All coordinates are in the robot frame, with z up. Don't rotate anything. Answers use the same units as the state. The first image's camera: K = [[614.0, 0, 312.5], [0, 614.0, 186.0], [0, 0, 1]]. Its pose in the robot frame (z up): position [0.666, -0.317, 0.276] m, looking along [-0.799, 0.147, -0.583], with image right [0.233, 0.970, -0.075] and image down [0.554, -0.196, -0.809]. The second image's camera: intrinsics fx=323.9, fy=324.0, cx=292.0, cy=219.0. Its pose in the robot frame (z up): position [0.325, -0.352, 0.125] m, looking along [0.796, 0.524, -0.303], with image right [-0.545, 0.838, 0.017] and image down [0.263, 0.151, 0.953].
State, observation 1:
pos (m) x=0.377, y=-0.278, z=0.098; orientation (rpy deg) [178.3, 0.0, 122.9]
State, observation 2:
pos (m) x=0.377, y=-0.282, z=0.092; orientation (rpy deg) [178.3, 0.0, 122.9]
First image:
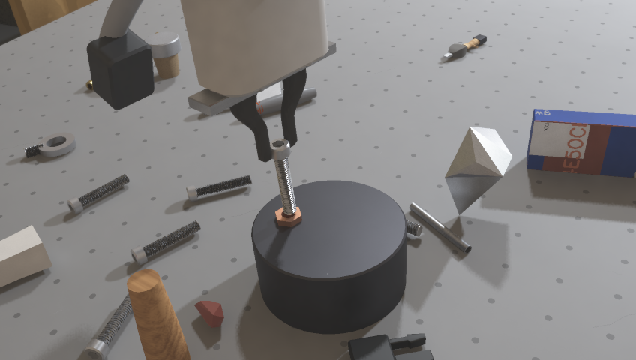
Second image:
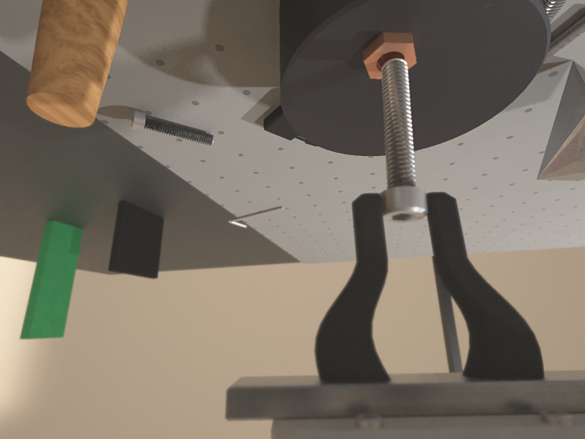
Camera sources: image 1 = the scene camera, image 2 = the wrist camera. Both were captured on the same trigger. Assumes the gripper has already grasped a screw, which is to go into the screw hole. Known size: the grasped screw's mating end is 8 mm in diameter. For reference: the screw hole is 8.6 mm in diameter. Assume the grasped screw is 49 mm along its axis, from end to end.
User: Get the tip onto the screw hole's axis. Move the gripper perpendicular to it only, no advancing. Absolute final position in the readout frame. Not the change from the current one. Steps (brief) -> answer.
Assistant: Now at x=0.377, y=-0.282, z=0.092
Move by x=0.000, y=-0.001, z=0.000
x: 0.377 + 0.000 = 0.377
y: -0.282 - 0.001 = -0.283
z: 0.092 + 0.000 = 0.092
Answer: x=0.377, y=-0.283, z=0.092
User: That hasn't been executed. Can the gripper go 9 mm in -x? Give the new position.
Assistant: x=0.368, y=-0.282, z=0.092
